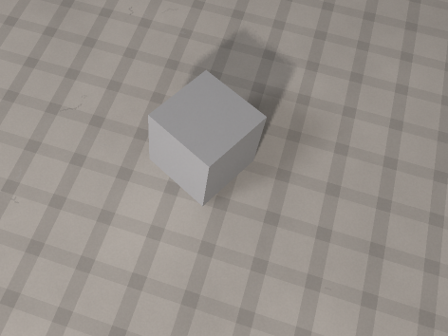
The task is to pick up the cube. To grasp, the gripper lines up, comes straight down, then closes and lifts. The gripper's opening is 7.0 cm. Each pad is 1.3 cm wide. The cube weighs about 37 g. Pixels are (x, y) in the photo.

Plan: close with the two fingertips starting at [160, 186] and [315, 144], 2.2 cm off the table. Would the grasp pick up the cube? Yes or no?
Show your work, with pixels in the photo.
Way in: clear.
The fingers overlap it by 1.3 cm from their tips.
They meet a corner or a slope.
That's too steep for friction to hold.
Answer: No
